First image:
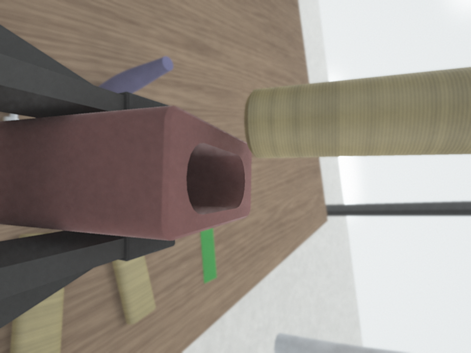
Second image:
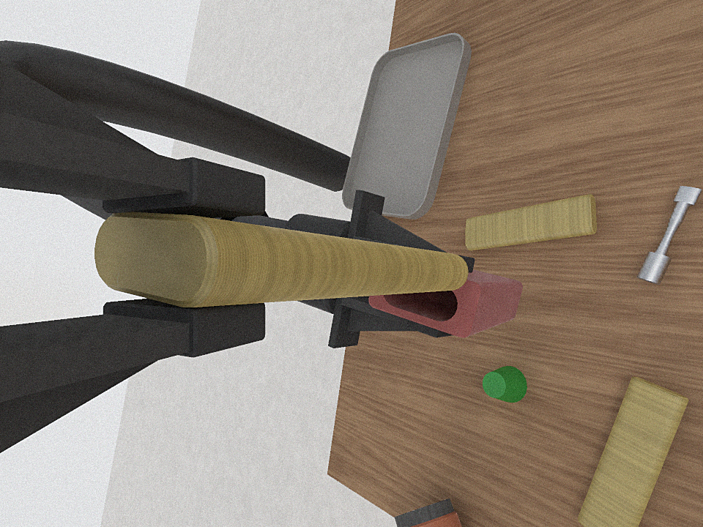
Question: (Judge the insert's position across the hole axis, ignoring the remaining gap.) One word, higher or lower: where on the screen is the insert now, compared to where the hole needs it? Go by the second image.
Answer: higher
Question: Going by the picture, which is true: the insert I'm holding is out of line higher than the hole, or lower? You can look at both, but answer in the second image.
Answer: higher
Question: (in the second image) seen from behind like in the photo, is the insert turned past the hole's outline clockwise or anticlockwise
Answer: anticlockwise
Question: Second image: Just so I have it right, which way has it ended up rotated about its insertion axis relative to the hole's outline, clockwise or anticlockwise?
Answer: Anticlockwise
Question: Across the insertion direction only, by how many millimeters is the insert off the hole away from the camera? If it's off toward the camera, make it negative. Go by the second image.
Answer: -9 mm
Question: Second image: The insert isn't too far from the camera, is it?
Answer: No, it isn't.
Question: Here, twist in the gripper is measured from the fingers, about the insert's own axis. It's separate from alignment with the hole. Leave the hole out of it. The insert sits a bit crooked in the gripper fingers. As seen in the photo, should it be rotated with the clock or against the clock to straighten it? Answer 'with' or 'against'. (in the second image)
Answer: against
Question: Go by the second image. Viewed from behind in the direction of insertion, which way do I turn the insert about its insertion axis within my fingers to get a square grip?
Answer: Anticlockwise
